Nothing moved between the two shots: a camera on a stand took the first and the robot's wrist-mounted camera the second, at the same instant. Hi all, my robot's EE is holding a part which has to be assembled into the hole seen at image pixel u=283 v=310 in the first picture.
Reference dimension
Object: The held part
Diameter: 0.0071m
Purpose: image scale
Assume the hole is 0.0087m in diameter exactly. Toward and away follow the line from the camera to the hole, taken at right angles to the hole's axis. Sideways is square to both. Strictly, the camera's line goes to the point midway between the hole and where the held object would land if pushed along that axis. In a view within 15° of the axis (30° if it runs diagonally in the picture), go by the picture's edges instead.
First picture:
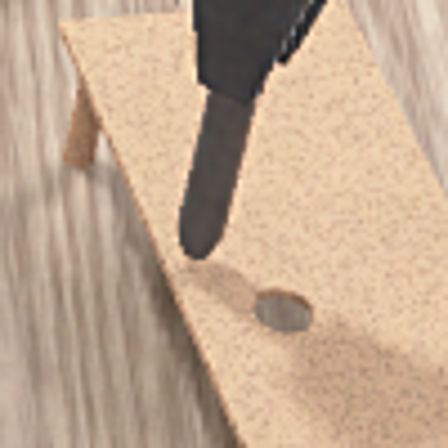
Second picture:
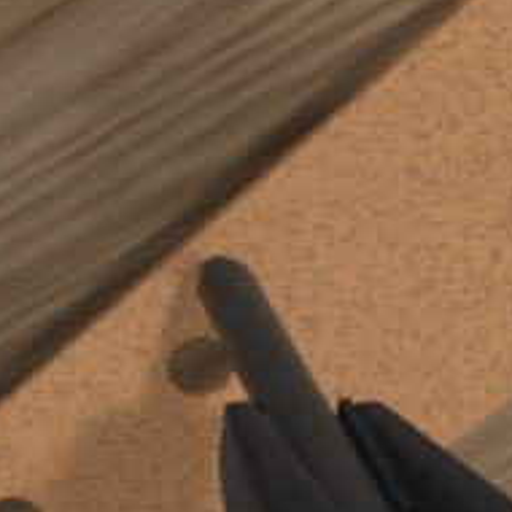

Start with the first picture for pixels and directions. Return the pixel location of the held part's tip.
(195, 250)
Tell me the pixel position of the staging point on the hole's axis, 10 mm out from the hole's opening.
(297, 260)
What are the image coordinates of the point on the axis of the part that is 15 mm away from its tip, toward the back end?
(214, 173)
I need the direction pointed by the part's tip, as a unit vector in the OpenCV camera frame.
[-0.06, 0.75, 0.66]
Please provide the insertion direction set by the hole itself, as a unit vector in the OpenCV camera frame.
[-0.07, 0.74, 0.67]
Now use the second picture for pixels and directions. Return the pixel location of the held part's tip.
(218, 270)
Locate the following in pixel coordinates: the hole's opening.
(199, 368)
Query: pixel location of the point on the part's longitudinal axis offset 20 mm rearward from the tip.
(259, 349)
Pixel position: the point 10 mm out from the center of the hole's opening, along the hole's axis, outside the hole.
(217, 409)
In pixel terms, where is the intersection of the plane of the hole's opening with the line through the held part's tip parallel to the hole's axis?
(213, 262)
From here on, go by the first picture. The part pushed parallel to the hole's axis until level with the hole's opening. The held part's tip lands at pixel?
(192, 261)
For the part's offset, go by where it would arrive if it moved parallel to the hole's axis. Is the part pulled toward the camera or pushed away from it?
pushed
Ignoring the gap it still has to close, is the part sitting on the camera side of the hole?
No
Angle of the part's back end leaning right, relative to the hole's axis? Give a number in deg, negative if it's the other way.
-0.5
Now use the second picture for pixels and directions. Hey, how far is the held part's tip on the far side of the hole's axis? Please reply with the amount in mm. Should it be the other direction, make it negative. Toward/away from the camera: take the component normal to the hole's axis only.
-13.2
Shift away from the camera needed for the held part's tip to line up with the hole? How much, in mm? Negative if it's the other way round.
13.2
